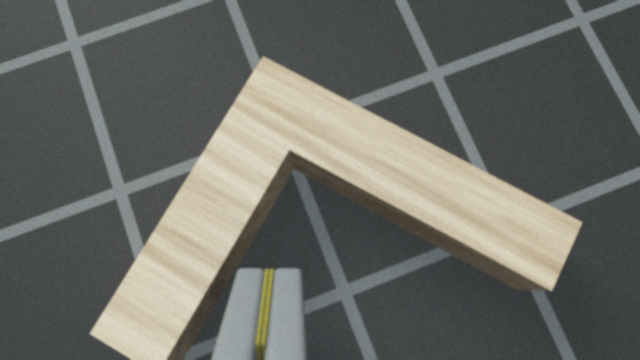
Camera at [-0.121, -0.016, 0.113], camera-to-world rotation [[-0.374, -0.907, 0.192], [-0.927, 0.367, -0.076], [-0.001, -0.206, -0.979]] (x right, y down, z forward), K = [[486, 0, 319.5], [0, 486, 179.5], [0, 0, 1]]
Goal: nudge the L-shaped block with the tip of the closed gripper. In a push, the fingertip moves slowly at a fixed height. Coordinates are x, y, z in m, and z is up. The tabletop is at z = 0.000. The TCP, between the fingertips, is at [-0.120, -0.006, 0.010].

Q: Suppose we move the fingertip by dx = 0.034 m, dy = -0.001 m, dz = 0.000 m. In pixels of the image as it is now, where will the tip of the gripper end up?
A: [219, 150]

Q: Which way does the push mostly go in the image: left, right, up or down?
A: up

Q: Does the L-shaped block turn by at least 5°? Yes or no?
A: Yes

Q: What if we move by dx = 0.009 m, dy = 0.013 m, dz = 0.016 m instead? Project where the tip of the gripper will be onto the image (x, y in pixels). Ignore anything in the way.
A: [174, 283]
